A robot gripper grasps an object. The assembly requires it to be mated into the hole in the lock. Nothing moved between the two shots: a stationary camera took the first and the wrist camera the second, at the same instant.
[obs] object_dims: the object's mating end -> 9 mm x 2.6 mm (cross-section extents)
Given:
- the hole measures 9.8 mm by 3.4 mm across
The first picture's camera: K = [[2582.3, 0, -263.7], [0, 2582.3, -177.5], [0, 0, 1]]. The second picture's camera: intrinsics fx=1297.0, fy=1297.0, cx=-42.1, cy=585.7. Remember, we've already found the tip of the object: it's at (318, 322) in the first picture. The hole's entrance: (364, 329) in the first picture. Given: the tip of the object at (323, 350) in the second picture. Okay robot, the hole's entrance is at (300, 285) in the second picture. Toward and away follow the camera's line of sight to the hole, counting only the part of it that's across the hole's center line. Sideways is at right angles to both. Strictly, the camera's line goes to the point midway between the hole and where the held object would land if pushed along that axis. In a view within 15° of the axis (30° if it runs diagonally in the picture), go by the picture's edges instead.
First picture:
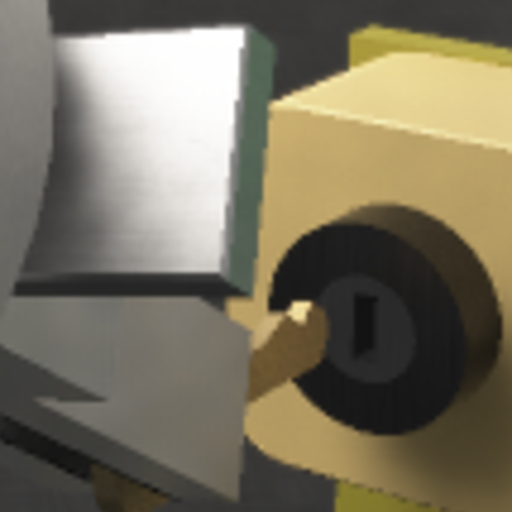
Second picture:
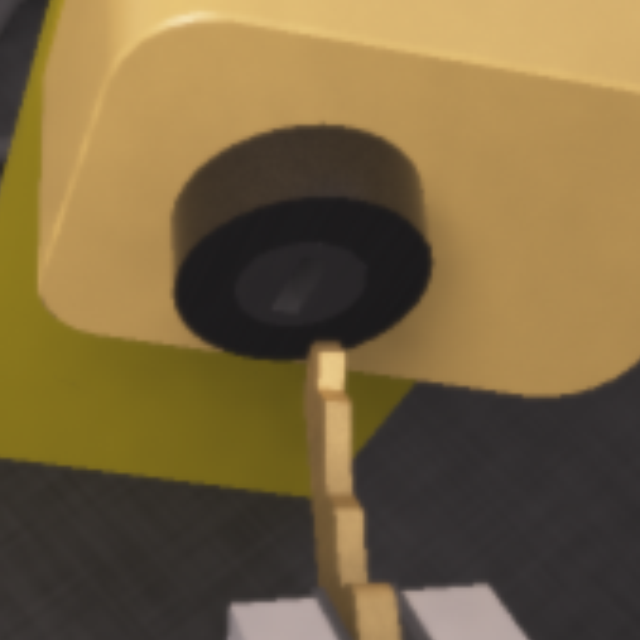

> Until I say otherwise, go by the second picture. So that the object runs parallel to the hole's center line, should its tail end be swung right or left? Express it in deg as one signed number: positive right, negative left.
0.2
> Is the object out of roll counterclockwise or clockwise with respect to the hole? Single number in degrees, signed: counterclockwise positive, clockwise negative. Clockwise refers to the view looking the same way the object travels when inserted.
10.4
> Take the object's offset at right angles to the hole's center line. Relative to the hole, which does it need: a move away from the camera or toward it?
away
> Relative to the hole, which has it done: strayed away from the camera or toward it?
toward
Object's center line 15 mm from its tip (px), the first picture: (260, 354)
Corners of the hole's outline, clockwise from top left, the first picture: (354, 292), (377, 297), (374, 366), (352, 360)
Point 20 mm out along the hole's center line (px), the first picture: (291, 372)
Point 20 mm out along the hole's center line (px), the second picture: (312, 428)
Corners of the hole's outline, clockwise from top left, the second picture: (302, 256), (330, 260), (297, 313), (270, 309)
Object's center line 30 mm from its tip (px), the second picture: (344, 594)
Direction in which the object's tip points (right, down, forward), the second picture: [0.05, -0.90, 0.44]
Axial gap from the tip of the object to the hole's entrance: 12.8 mm
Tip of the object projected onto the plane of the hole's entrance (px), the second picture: (314, 259)
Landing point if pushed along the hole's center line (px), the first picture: (364, 296)
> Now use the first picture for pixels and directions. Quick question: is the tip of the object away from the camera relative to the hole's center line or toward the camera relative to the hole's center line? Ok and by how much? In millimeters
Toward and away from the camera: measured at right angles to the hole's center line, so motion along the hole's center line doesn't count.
Toward, 2.8 mm
